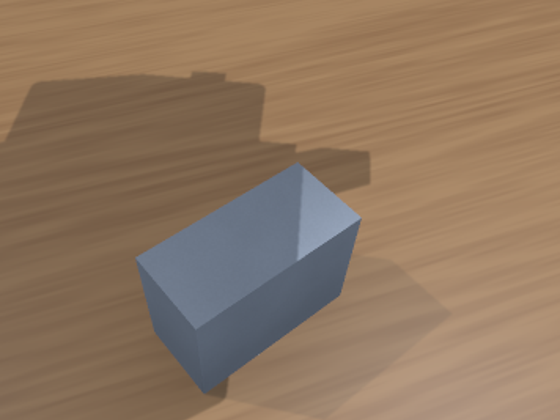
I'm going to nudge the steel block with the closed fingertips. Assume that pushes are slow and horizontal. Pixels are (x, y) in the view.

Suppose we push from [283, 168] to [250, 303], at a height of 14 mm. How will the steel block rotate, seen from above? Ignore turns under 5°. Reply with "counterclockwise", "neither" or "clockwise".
clockwise
